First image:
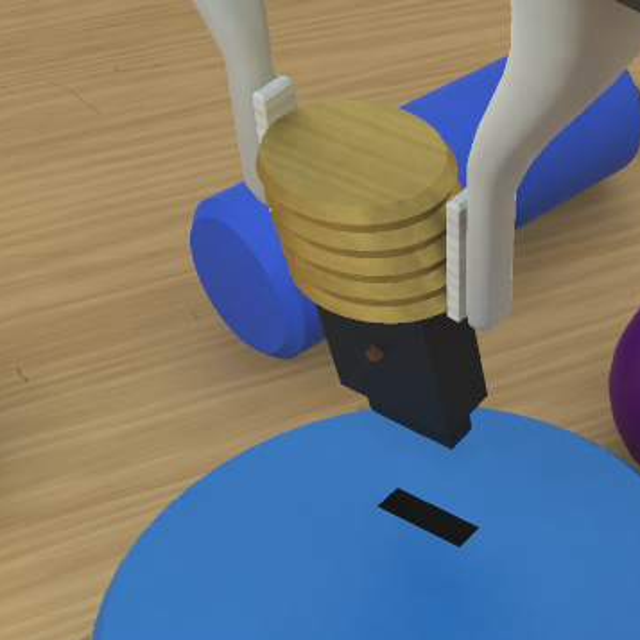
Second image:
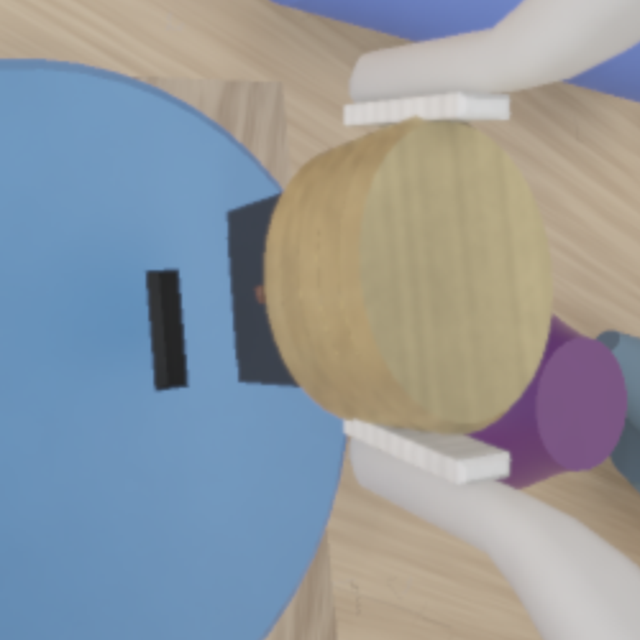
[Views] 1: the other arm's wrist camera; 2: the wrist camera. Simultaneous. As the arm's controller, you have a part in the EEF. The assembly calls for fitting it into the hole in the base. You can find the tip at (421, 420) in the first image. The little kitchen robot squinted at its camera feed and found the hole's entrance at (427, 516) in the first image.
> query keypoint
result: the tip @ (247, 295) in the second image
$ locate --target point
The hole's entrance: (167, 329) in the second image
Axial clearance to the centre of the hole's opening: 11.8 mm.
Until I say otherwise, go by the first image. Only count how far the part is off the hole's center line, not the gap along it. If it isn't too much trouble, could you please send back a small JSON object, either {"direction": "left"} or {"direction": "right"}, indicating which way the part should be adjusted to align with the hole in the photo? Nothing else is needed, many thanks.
{"direction": "left"}
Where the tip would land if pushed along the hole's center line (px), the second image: (196, 302)
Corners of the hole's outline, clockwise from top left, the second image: (145, 271), (179, 268), (189, 386), (154, 391)
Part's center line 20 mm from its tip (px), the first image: (390, 297)
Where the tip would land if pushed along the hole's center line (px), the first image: (430, 491)

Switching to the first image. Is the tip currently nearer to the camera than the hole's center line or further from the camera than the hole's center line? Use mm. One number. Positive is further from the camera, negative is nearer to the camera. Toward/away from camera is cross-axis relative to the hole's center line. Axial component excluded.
4.6

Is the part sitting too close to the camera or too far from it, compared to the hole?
Too far

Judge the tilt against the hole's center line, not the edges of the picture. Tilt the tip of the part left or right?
Left

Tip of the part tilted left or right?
Right

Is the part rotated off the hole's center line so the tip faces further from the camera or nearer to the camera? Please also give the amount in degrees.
6° further

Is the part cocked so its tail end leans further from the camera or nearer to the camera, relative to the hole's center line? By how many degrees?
6° nearer
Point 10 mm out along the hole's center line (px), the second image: (208, 325)
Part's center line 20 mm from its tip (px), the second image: (334, 284)
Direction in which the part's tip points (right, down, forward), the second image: [-0.44, 0.16, 0.88]

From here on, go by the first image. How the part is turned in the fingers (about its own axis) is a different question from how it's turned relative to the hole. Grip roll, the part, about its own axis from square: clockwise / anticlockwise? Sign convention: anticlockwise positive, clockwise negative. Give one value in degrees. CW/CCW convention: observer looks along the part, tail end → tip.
1
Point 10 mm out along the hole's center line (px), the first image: (420, 458)
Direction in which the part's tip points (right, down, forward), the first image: [0.07, 0.62, 0.78]

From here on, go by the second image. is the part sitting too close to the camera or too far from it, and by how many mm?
too far from the camera, 3.8 mm

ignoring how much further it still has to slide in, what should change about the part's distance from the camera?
make it closer
